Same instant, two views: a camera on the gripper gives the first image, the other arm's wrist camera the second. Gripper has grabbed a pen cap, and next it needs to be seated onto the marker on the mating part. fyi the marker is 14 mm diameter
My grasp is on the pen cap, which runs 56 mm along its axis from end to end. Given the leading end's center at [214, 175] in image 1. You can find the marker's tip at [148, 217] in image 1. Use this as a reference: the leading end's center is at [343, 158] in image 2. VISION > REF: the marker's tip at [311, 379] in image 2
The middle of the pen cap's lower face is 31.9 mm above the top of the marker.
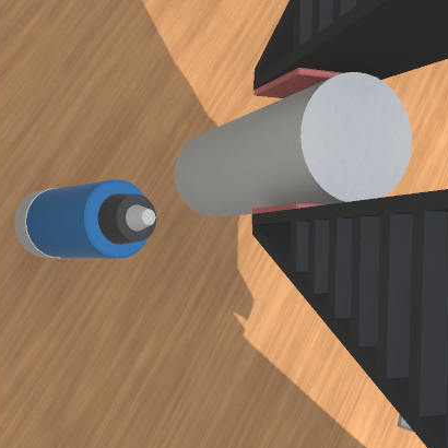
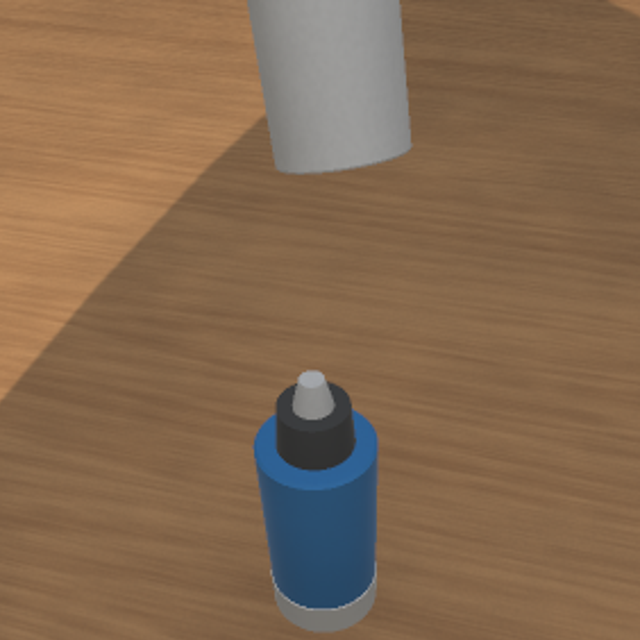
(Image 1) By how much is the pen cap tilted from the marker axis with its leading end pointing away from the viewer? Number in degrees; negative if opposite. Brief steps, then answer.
If it were straight, the pen cap would be seen about 40° from end-on
It's seen about 22° from end-on
Its tail end leans 40 - 22 = 18° toward the viewer, so its leading end points away from the viewer
Answer: 18
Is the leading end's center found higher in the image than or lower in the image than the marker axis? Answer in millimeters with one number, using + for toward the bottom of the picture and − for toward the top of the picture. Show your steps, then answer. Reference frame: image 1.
Leading end at [214, 175], marker at [148, 217]
Gap along the axis ≈ 31.9 mm
Pushed straight on, it lands at [133, 186]
Its miss has a component of 32.5 px toward the top of the picture
Scale that way ≈ 3.91 px/mm
Offset = 32.5 / 3.91 = 8.3 mm
Answer: -8.3
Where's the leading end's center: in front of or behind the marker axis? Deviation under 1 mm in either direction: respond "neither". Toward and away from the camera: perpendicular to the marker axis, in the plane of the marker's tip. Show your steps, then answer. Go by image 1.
Image 1: leading end at [214, 175], marker at [148, 217]
Image 2: leading end at [343, 158], marker at [311, 379]
Let g be the gap along the axis, d the offset away from image 1's camera, and s the offset downward in image 1
s ≈ -8.3 mm
In image 1 it looks 14.9 mm out along the axis: 0.56 g + 0.82 d + 0.03 s = 14.9
In image 2 it looks 28.6 mm out along the axis: 0.77 g - 0.59 d - 0.26 s = 28.6
Solving: g = 31.8 mm, d = -3.3 mm
Answer: In front
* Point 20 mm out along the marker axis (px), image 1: [196, 213]
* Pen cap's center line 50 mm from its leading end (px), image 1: [335, 144]
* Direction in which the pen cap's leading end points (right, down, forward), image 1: [-0.37, -0.05, 0.93]
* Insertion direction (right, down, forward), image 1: [-0.64, -0.03, 0.77]
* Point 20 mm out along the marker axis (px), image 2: [304, 268]
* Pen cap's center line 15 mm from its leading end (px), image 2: [326, 26]
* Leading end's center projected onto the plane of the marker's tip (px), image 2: [347, 351]
